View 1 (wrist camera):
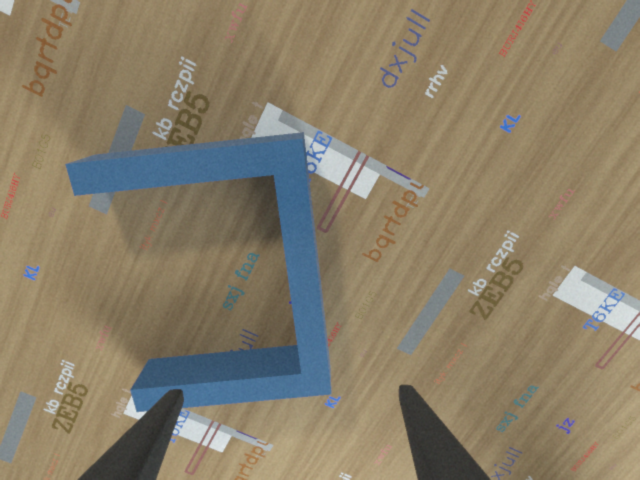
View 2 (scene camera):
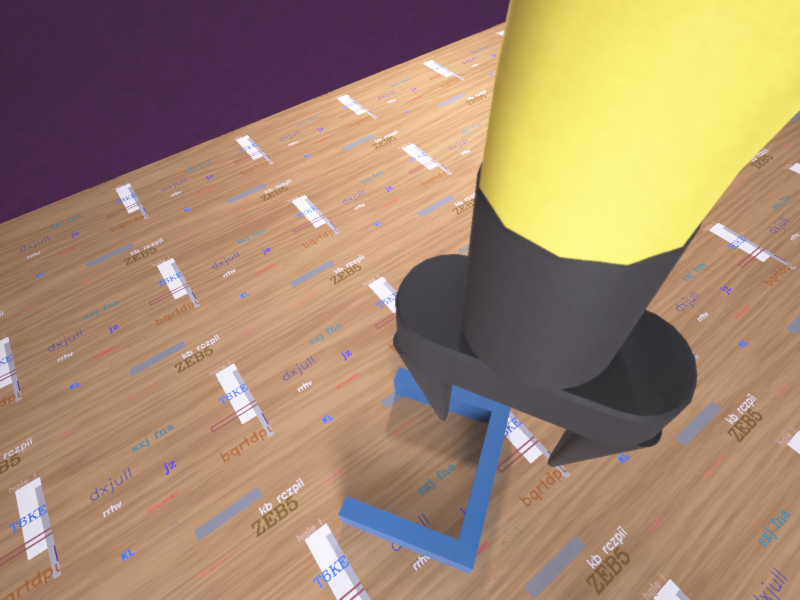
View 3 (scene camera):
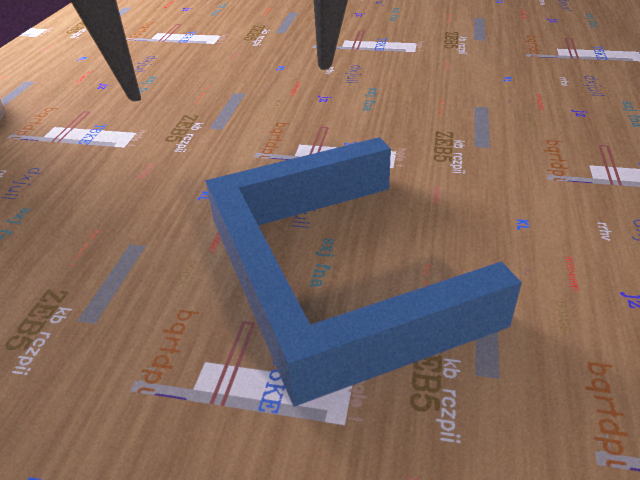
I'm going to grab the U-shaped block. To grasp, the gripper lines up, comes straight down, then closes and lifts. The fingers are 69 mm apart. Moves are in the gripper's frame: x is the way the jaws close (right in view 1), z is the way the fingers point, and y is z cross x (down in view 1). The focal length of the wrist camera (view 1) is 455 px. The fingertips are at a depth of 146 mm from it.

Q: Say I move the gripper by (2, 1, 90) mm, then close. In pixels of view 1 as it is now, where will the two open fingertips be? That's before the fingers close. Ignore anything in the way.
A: (236, 281) and (371, 279)

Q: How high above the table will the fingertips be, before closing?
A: 22 mm

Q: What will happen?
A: It's held firmly, and lifts cleanly.

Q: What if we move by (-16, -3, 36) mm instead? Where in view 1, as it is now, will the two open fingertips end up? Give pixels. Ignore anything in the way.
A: (167, 329) and (342, 325)

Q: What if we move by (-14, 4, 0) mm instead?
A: (141, 407) and (354, 403)

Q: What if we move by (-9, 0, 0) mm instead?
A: (154, 396) and (369, 392)

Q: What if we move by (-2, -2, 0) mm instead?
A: (175, 390) and (391, 386)

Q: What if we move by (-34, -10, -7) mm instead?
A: (59, 385) and (291, 381)

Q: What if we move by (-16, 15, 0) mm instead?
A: (139, 433) and (347, 429)
